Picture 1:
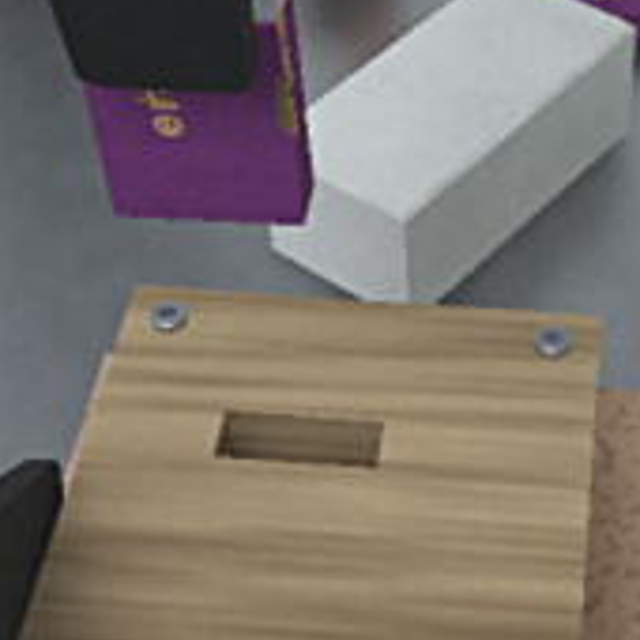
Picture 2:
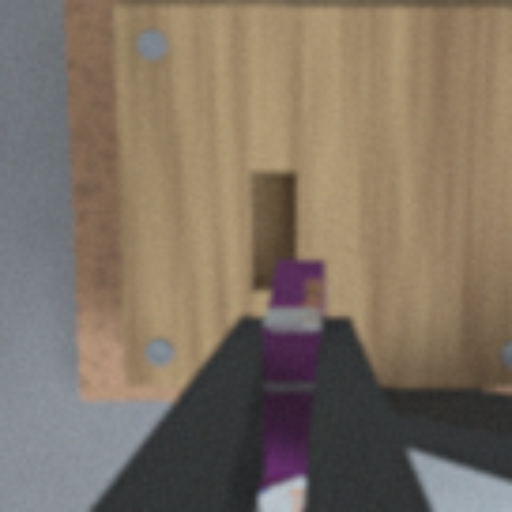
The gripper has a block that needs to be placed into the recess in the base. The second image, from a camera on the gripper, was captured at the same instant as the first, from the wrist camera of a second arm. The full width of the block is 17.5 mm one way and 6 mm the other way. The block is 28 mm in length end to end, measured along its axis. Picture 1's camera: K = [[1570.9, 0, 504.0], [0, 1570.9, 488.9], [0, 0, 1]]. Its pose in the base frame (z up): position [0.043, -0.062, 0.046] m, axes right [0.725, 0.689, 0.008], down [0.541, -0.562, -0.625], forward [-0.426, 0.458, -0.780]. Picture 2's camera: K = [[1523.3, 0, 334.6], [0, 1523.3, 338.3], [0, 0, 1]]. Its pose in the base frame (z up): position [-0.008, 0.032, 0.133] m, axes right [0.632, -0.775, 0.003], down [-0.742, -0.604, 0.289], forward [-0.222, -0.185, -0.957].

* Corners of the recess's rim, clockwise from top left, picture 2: (249, 170), (296, 171), (296, 292), (250, 292)
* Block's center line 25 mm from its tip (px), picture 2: (292, 394)
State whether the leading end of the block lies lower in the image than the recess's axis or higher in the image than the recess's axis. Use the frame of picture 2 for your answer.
Lower
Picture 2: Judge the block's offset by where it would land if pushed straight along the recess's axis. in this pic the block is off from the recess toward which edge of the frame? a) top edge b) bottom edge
b
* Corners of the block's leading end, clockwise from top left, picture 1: (130, 176), (315, 186), (305, 228), (115, 218)
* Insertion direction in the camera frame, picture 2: [0.00, -0.29, 0.96]
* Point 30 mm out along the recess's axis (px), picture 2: (264, 283)
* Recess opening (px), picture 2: (273, 232)
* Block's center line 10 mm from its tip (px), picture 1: (199, 112)
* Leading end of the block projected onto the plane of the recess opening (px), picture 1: (263, 471)
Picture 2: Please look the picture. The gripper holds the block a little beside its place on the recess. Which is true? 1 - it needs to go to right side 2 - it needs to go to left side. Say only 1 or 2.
2
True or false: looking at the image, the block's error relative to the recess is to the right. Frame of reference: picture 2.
True
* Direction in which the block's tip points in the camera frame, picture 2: [0.02, -0.30, 0.95]
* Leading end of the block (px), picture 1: (216, 202)
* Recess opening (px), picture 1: (299, 439)
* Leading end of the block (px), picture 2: (302, 326)
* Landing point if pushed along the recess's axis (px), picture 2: (306, 253)
